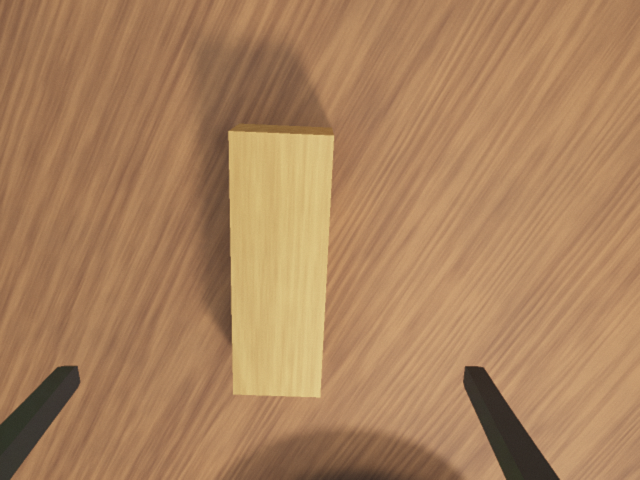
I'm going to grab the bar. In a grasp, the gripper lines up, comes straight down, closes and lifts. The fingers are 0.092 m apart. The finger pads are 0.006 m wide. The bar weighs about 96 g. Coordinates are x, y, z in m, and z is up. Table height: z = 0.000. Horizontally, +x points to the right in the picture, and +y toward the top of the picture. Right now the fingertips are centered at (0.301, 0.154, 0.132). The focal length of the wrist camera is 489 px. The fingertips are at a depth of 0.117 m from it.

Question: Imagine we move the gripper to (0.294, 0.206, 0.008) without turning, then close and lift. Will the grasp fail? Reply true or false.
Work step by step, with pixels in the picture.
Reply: Open fingertips: (173, 108) and (381, 109)
Their height above the table: 0.008 m
Way in: clear.
Between the pads: nothing. They close 0.004 m to the side of it.
Answer: true

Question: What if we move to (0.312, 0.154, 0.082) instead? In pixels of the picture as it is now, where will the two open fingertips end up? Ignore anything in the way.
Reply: (182, 286) and (456, 286)
